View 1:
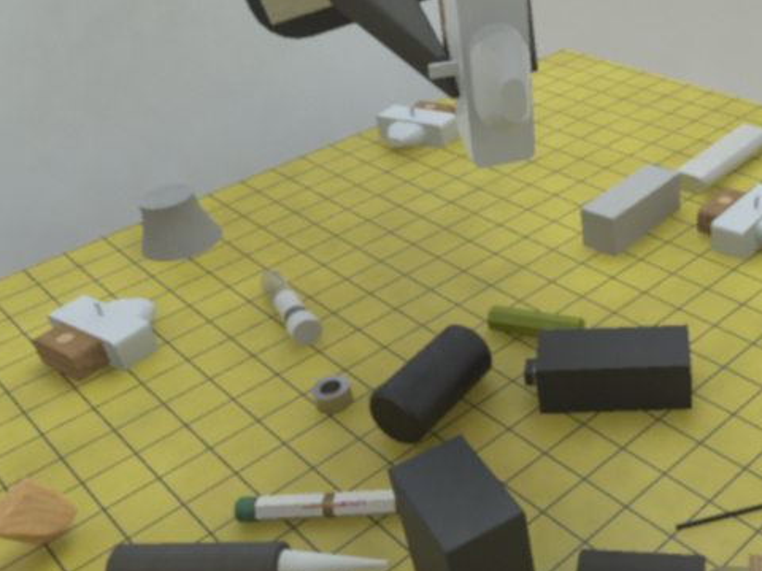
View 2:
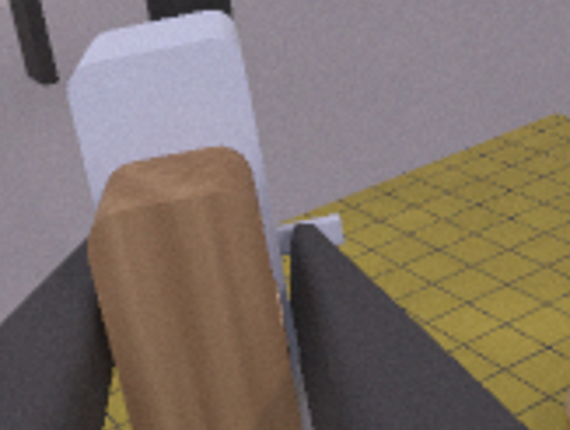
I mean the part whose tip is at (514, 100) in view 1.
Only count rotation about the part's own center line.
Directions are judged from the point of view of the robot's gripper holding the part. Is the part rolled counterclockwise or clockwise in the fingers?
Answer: Counterclockwise
